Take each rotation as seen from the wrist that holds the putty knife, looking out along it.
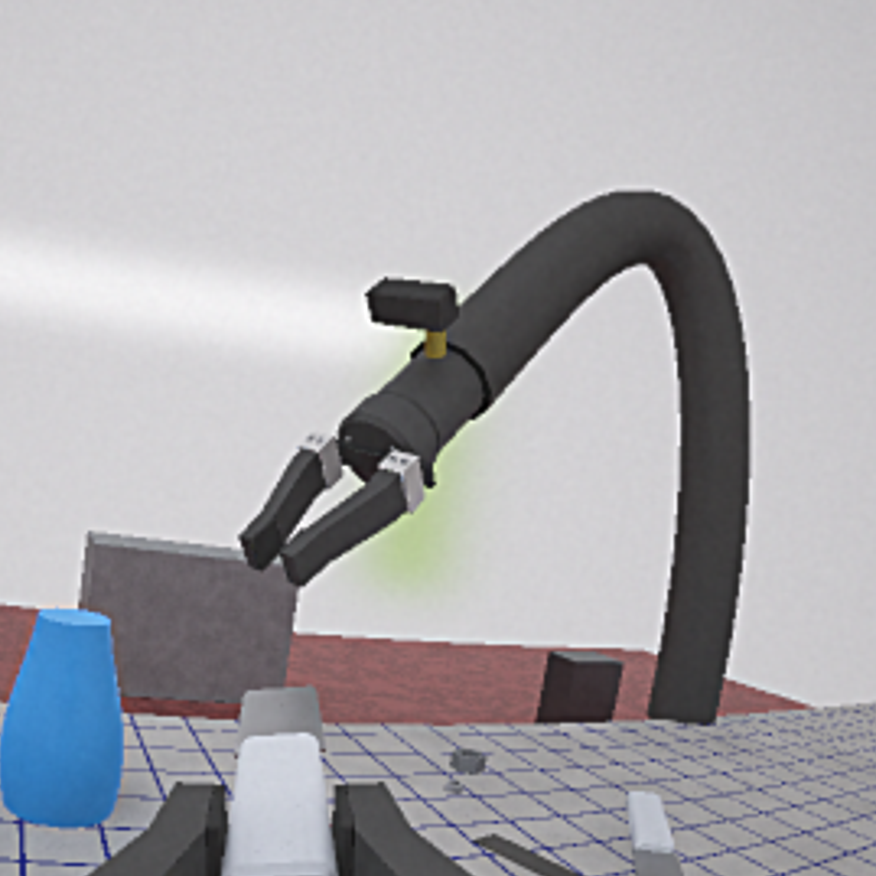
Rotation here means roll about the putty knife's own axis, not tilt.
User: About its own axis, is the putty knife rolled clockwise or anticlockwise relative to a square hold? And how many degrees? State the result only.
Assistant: Anticlockwise, 4°
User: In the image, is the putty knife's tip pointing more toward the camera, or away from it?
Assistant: Away
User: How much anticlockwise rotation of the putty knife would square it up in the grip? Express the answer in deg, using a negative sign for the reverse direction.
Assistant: -4
